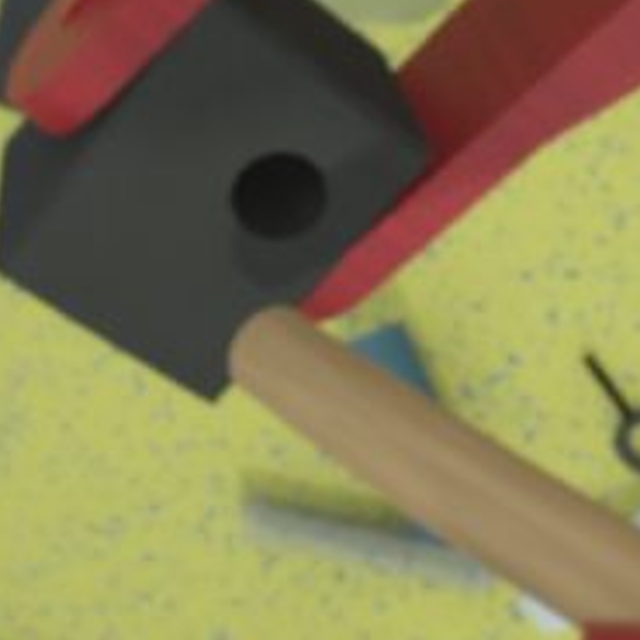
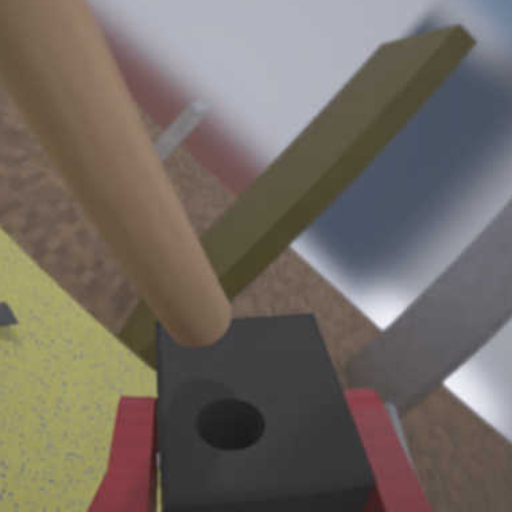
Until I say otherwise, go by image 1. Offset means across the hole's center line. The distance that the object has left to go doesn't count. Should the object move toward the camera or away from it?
toward
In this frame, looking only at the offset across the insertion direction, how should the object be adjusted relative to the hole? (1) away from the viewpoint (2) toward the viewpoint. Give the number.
2
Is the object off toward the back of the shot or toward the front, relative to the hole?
Toward the back
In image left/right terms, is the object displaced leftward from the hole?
Yes
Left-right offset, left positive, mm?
4.3 mm
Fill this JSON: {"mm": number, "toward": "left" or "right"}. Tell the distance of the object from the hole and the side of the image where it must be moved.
{"mm": 4.3, "toward": "right"}
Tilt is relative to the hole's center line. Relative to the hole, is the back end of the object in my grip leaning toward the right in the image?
Yes
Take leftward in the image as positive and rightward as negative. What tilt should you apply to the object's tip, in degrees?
-26.9°
